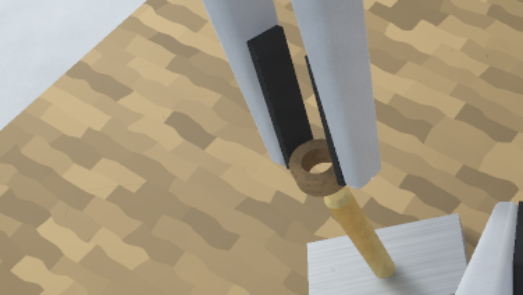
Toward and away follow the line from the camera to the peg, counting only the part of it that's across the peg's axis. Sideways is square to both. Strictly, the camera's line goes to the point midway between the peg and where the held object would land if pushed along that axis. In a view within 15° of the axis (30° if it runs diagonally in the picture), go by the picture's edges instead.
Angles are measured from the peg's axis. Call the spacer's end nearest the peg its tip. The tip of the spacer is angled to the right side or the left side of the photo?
It is angled to the left side.
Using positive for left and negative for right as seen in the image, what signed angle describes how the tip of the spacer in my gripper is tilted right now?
6°
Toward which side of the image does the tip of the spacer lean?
Left
